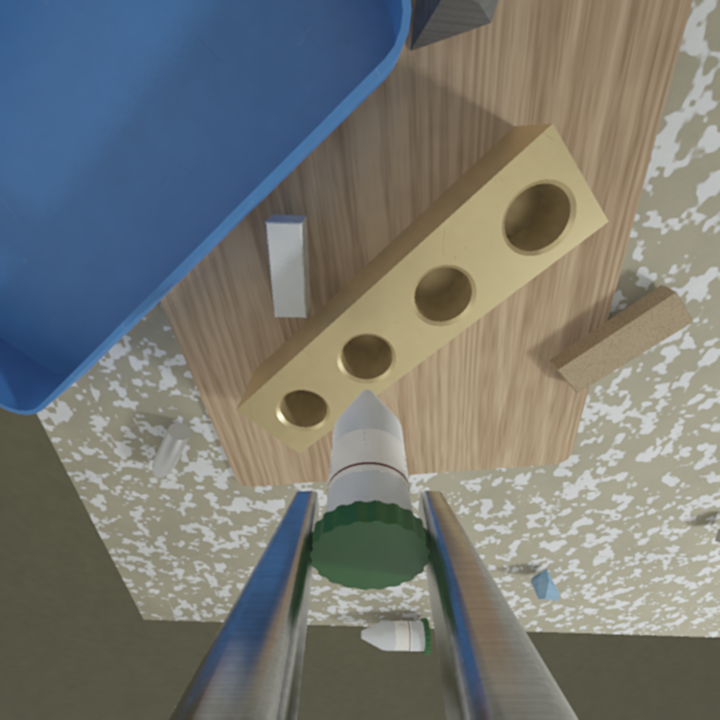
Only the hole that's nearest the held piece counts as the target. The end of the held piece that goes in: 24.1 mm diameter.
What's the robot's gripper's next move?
It's lined up and straight, so guide it straight in.
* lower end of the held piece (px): [367, 395]
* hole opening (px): [366, 359]
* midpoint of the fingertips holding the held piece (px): [368, 501]
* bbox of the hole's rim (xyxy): [340, 336, 392, 380]
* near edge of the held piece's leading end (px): [366, 389]
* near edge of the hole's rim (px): [366, 336]
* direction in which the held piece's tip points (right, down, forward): [0.00, -0.53, 0.85]
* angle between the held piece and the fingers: 0°
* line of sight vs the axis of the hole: 31°
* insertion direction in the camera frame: [0.00, -0.53, 0.85]
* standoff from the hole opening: 29 mm
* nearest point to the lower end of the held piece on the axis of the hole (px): [367, 395]
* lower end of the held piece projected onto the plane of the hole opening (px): [366, 359]
